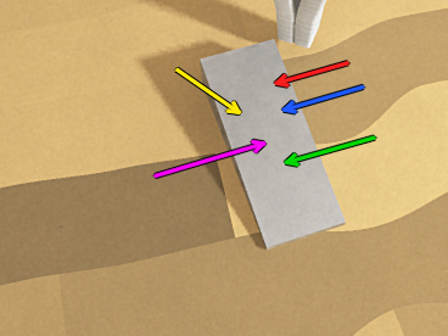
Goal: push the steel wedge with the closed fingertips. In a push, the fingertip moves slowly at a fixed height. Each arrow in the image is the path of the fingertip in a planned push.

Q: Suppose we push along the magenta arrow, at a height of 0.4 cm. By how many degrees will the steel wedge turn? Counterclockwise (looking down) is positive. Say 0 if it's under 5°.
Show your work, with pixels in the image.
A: The push goes from [155, 175] to [263, 143].
In the image, it goes mostly right.
The center of mass is at [261, 122].
The push's line passes below the center of mass.
Pushing right, below the center of mass, turns it counterclockwise.
Answer: 29
